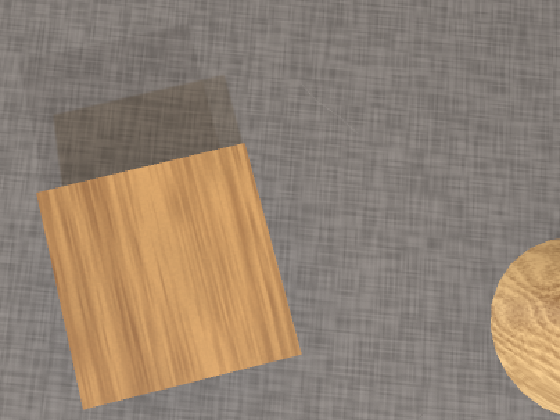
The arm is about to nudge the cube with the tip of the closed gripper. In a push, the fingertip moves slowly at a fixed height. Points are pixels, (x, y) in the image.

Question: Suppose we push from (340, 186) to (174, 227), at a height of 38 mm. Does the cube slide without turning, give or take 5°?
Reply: No.
